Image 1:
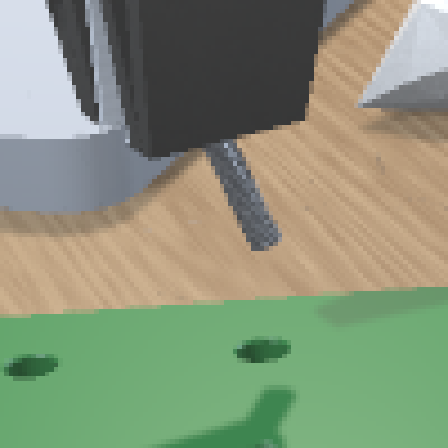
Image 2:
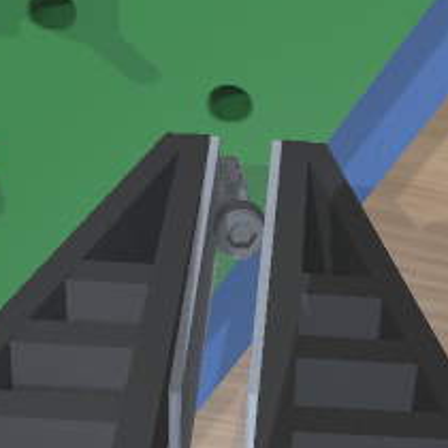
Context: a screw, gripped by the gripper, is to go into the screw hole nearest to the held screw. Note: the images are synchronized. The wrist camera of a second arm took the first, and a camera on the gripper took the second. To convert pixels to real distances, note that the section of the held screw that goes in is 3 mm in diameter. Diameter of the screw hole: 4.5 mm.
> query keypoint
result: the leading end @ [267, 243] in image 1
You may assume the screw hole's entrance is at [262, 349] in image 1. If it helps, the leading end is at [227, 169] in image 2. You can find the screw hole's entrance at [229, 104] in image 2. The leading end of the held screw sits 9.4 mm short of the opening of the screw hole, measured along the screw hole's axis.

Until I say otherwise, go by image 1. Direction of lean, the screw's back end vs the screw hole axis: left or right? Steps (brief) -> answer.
Leading end at [267, 243]
10 mm back along its center line: [218, 143]
If it were straight, that would be at [257, 133]
The difference has a component of 39.1 px left
At about 11.86 px/mm, that's 39.1 / 11.86 = 3.3 mm
Its back end leans asin(3.3 / 10) = 19° that way, so its leading end points right
=> left

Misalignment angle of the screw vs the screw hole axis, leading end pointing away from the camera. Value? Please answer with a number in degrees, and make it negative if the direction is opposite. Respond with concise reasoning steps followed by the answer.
If it were straight, the screw would be seen about 68° from end-on
It's seen about 68° from end-on
Its back end leans 68 - 68 = 0°
=> 0

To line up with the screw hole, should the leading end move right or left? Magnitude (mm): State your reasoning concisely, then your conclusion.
Leading end at [267, 243], screw hole at [262, 349]
Gap along the axis ≈ 9.4 mm
Pushed straight in, it lands at [275, 342]
Its miss has a component of 13.8 px right
Scale that way ≈ 11.48 px/mm
Offset = 13.8 / 11.48 = 1.2 mm
=> 1.2 mm left

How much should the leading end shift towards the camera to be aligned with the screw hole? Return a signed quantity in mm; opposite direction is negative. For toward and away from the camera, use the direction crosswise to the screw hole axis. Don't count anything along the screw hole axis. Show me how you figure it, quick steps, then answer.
Image 1: leading end at [267, 243], screw hole at [262, 349]
Image 2: leading end at [227, 169], screw hole at [229, 104]
Let g be the gap along the axis, d the offset away from image 1's camera, and s the offset to the right in image 1
s ≈ 1.2 mm
In image 1 it looks 9.1 mm out along the axis: 0.91 g + 0.42 d = 9.1
In image 2 it looks 0.8 mm across the axis (right is positive): 0.94 d - 0.34 s = 0.8
Solving: g = 9.4 mm, d = 1.3 mm
=> +1.3

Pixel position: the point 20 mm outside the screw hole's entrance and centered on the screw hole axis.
[242, 133]

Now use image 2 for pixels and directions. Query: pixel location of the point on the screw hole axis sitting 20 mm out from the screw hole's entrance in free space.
[211, 219]

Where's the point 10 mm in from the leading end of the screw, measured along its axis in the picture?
[234, 201]

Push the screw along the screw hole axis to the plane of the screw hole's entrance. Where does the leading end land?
[234, 118]
